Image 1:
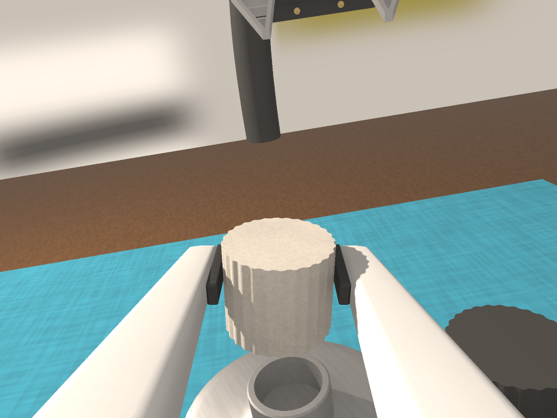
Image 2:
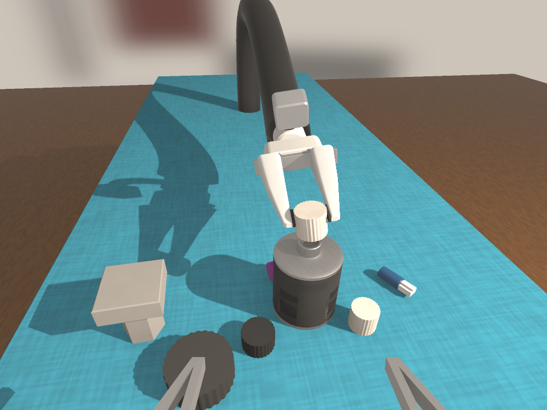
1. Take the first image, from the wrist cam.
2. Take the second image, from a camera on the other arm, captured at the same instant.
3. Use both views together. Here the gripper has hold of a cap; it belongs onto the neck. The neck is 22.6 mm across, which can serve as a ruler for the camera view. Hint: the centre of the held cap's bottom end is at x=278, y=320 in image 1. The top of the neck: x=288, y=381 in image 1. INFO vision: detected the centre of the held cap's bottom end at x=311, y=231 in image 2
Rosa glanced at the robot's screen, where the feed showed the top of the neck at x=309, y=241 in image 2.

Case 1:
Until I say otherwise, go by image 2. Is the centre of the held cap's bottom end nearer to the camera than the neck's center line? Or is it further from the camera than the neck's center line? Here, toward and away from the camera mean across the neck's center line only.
nearer

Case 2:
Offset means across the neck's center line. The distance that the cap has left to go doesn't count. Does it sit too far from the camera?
No.

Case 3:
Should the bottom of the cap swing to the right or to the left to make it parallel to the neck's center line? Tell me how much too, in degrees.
left, 8 degrees

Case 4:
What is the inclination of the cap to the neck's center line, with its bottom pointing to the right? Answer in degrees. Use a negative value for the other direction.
8
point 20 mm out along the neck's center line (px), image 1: x=277, y=321
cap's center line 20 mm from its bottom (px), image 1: x=278, y=254
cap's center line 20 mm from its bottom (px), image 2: x=310, y=213
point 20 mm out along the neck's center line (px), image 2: x=310, y=223
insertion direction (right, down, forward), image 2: [-0.01, 0.83, 0.56]
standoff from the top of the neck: 16 mm
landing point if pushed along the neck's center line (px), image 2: x=310, y=245
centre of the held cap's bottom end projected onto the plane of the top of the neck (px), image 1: x=286, y=365

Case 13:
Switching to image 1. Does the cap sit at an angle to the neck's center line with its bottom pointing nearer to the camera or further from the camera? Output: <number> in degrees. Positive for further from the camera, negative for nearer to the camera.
1

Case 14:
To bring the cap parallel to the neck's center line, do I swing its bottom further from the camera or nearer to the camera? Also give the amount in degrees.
nearer, 1 degree

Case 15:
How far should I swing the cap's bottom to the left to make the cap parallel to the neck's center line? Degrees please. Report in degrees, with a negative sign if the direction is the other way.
-8

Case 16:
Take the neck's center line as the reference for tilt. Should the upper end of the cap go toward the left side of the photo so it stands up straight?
Yes
